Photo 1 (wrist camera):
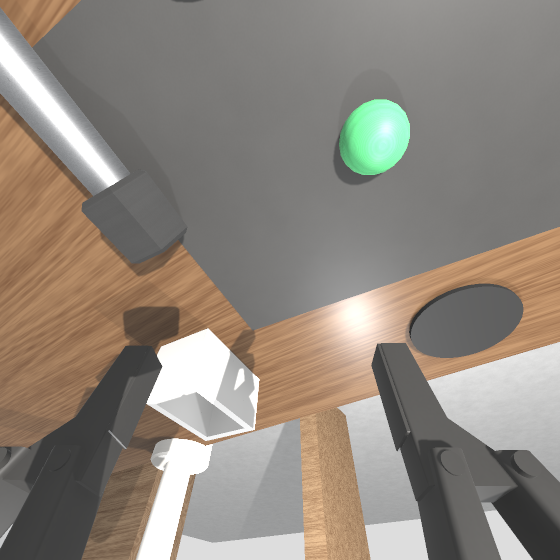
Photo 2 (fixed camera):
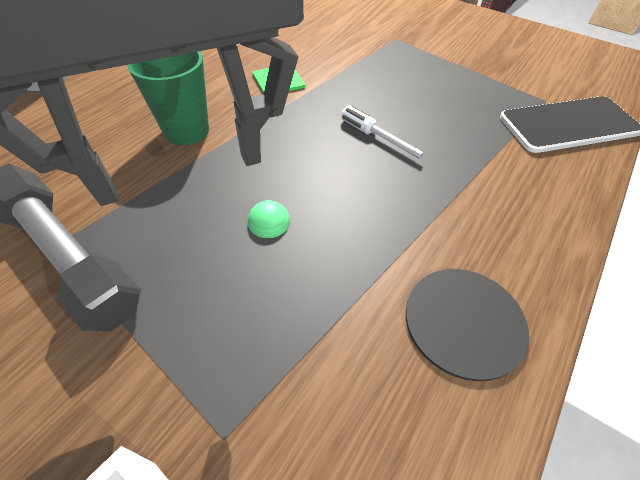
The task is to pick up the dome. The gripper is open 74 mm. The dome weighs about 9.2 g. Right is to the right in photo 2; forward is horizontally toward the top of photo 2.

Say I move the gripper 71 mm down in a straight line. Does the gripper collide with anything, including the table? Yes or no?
No
